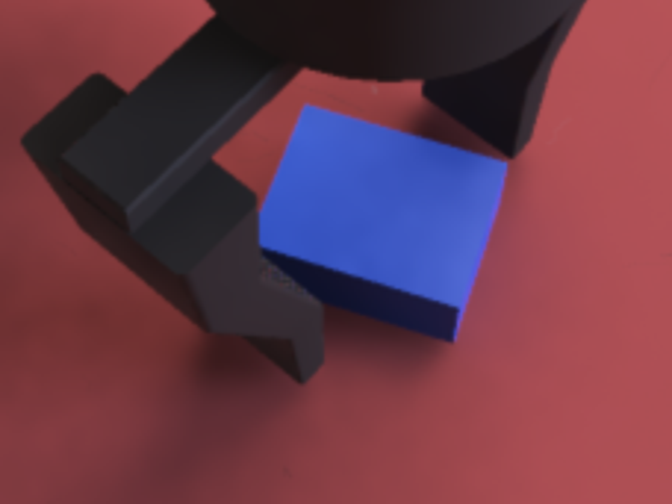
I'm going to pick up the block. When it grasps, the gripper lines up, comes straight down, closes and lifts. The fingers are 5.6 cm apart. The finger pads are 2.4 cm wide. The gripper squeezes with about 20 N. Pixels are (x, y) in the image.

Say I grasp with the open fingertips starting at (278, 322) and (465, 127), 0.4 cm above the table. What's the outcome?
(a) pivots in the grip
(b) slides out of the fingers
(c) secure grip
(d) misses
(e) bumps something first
c
